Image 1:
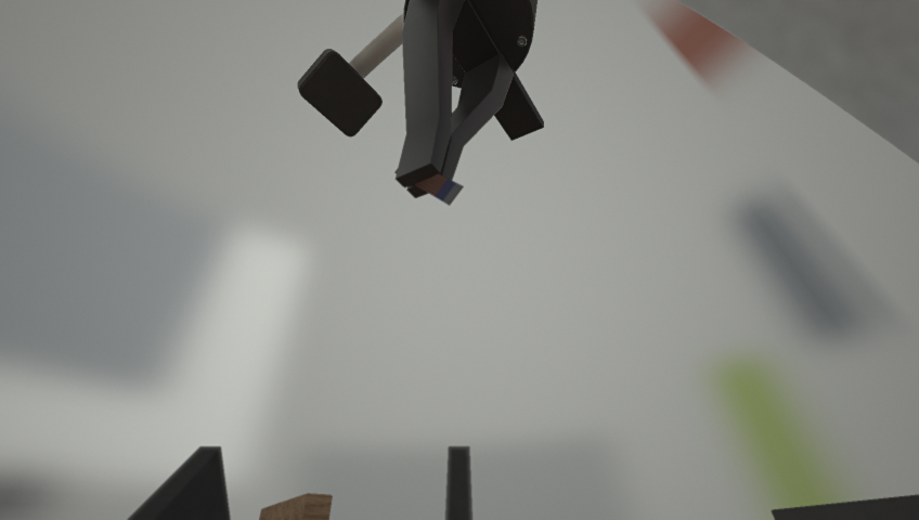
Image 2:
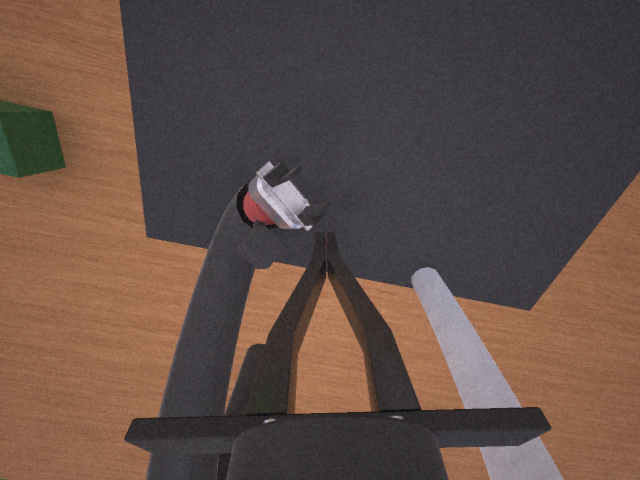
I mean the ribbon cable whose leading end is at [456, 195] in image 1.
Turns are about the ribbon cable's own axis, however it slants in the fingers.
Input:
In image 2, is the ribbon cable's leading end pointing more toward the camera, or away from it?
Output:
Away

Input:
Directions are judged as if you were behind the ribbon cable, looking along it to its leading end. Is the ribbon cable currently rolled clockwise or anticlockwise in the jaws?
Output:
Clockwise
